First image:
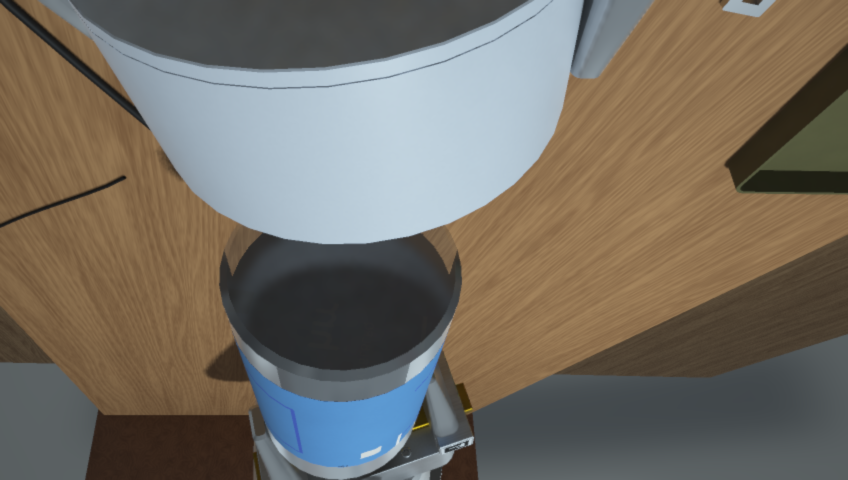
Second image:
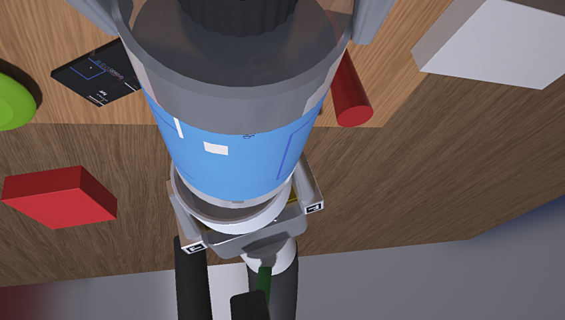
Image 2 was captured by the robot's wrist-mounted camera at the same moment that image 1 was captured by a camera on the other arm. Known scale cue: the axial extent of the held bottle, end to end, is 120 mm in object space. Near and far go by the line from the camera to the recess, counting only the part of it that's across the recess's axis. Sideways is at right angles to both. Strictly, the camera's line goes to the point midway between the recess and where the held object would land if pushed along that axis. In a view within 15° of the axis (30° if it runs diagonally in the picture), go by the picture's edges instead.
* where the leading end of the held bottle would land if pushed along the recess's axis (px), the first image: [299, 125]
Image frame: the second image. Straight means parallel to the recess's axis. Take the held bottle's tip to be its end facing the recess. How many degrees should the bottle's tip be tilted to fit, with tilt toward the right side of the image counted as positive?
9°
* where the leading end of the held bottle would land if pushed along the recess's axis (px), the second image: [250, 178]
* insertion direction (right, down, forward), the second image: [0.06, 0.34, 0.94]
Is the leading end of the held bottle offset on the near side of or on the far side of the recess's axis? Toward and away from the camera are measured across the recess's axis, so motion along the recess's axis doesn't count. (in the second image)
near side
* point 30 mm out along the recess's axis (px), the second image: [219, 148]
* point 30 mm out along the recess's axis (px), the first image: [380, 175]
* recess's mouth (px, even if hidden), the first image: [362, 78]
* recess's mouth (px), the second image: [229, 165]
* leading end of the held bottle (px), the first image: [344, 262]
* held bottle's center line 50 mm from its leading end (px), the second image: [236, 101]
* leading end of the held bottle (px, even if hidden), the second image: [236, 149]
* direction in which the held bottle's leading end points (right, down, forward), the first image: [0.12, -0.56, -0.82]
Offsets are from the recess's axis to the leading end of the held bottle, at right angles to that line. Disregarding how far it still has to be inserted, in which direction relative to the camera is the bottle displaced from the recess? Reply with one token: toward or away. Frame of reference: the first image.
toward
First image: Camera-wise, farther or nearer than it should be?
Nearer
